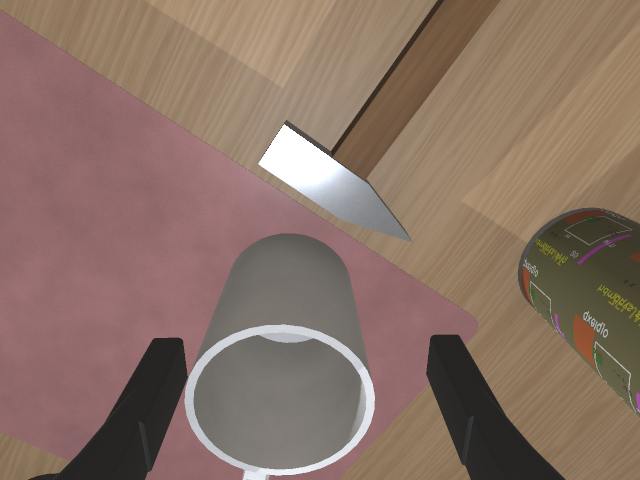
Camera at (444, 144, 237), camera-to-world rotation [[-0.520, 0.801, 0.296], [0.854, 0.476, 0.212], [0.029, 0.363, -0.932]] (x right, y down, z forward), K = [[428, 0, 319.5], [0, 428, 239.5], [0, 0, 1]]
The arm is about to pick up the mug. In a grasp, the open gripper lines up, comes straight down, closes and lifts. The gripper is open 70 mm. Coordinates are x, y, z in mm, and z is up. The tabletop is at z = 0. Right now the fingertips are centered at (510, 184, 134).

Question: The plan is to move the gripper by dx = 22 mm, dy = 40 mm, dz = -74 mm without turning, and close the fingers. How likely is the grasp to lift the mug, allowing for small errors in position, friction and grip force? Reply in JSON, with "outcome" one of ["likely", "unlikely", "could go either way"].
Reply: {"outcome": "likely"}

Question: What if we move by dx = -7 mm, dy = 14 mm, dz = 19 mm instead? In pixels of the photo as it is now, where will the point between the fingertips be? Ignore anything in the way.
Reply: (368, 405)

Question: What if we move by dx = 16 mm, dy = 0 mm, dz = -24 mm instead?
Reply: (284, 347)
